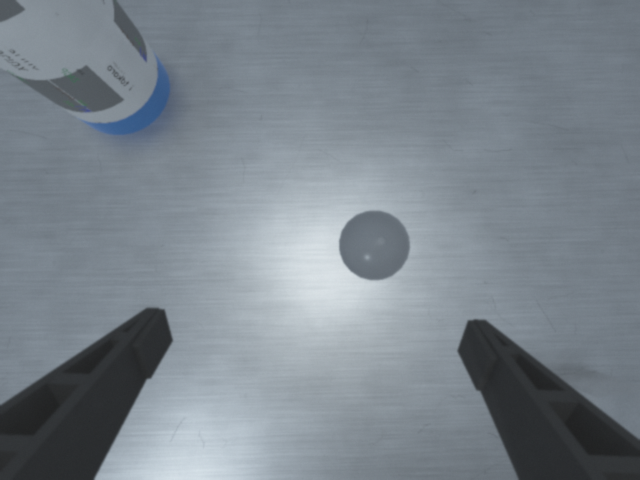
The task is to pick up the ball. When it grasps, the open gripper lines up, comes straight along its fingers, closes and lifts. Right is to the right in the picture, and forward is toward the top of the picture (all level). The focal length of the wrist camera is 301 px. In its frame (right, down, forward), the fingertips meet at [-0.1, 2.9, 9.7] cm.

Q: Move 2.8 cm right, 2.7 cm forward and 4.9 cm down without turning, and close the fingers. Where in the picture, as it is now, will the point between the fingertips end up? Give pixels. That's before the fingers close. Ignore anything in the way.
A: [373, 257]

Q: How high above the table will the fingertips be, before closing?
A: 3.2 cm

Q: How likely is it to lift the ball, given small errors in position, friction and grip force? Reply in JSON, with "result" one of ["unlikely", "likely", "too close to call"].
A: {"result": "unlikely"}
